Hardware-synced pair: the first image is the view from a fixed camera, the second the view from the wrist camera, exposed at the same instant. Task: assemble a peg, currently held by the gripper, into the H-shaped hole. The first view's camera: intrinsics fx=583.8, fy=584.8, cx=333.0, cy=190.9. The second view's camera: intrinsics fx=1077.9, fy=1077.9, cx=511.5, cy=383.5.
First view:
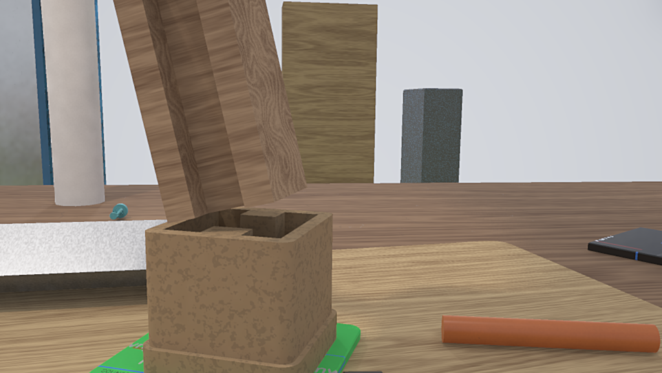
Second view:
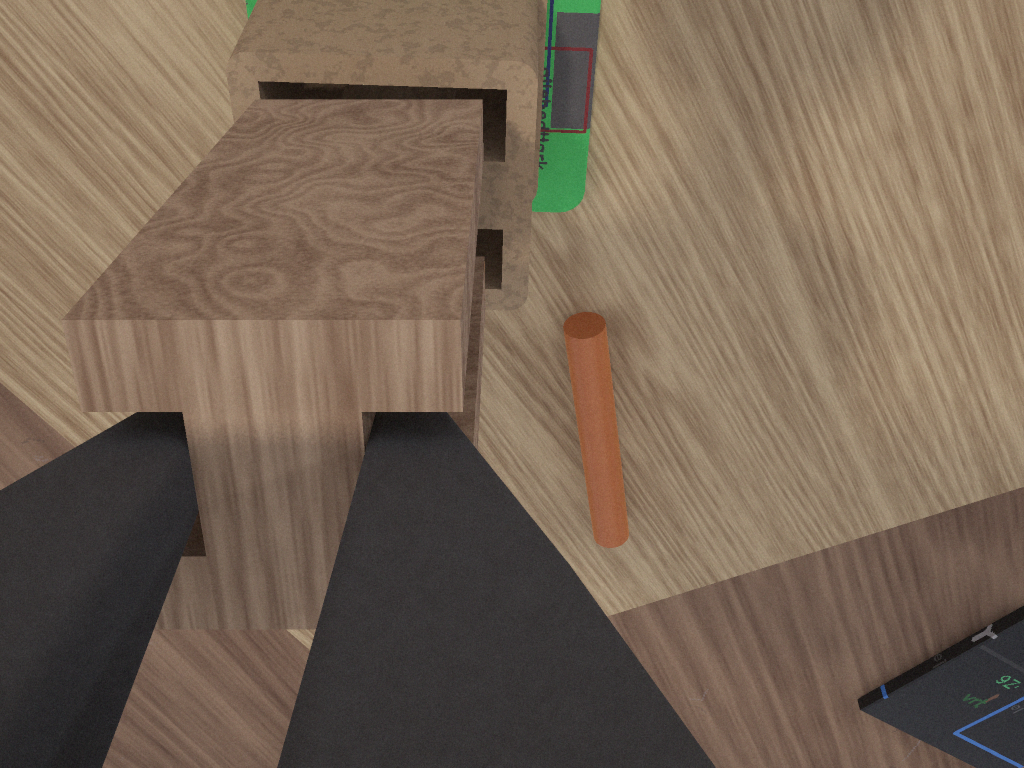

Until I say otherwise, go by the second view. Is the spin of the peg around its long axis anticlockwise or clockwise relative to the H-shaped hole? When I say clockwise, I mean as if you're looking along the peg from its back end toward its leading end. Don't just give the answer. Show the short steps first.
Across its leading end, its midline runs from x=267, y=208 to x=484, y=208
Matched to the H-shaped hole, that would run from x=267, y=205 to x=484, y=211
So it's rolled about 2° anticlockwise
Answer: Anticlockwise

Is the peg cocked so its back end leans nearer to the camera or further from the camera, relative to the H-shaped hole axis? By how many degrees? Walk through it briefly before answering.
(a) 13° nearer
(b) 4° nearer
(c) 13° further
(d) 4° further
If it were straight, the peg would be seen about 33° from end-on
It's seen about 20° from end-on
Its back end leans 33 - 20 = 13° nearer to the camera, so its leading end points further from the camera
Answer: a

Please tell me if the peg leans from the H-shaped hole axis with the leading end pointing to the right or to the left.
Right

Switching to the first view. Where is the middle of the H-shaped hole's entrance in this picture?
x=246, y=221

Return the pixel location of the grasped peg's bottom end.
x=242, y=204

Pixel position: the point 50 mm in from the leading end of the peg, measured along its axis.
x=208, y=61

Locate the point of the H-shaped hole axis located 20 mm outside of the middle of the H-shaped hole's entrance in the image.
x=245, y=164

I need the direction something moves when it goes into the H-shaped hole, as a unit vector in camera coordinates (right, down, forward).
[-0.01, 0.99, 0.15]

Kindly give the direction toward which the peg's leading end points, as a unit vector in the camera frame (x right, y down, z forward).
[0.22, 0.97, 0.08]

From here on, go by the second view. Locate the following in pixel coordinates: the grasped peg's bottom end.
x=375, y=208

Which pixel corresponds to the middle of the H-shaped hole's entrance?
x=388, y=192

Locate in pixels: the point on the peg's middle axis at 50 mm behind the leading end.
x=333, y=332

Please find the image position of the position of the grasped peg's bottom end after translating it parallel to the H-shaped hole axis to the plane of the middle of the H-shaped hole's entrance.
x=379, y=189

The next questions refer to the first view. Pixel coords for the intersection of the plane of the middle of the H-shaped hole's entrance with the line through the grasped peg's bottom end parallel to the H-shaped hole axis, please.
x=242, y=222

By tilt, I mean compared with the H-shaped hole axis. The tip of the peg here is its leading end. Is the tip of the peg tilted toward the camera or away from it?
toward

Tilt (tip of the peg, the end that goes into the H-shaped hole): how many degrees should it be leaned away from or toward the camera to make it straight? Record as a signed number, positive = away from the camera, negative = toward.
6°

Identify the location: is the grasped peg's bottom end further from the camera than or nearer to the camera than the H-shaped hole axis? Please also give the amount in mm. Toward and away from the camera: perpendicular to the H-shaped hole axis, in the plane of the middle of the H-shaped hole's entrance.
Nearer, 1.1 mm

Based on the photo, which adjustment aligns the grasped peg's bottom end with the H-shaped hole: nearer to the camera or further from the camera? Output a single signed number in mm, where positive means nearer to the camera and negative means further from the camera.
-1.1
